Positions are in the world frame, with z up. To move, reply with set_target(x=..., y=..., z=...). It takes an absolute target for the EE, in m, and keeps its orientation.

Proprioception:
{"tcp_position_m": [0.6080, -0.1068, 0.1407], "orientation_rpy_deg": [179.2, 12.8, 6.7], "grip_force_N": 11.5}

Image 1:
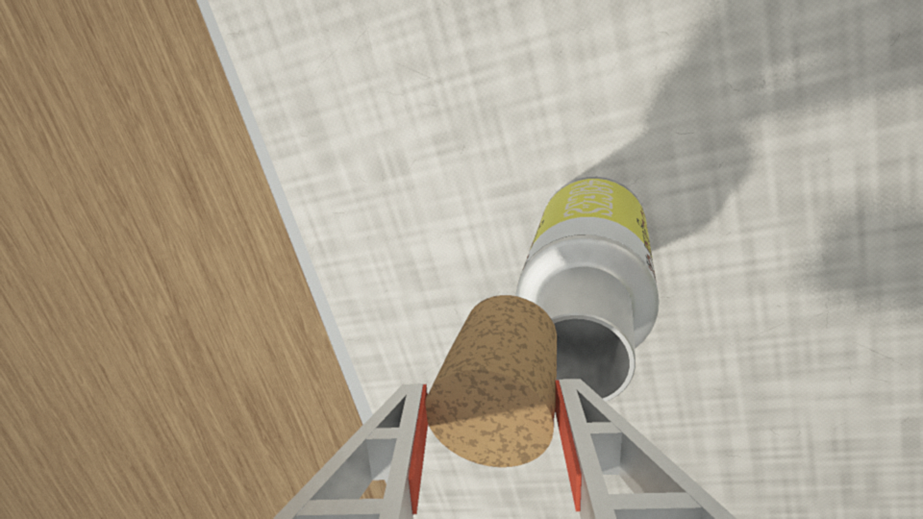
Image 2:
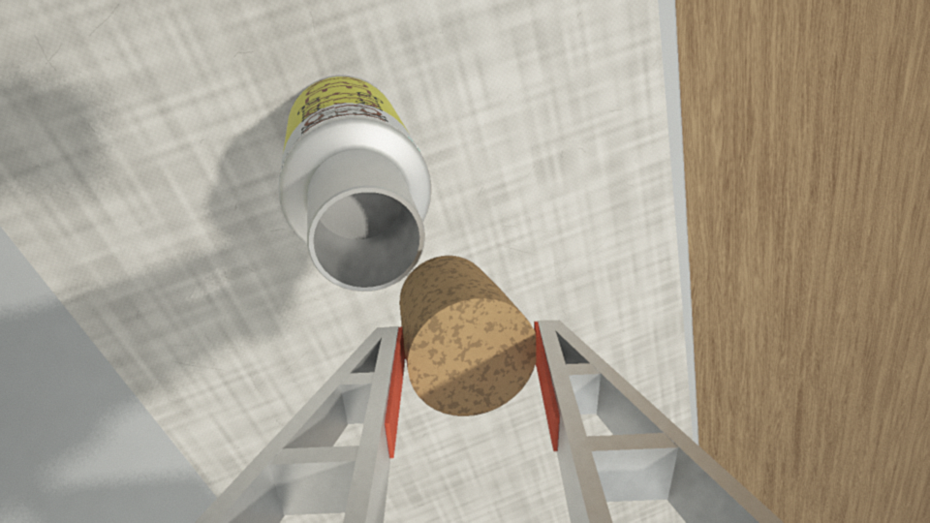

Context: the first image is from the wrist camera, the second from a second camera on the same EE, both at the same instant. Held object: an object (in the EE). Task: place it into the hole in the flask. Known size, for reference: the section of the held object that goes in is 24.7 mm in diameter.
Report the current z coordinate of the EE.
0.1407 m
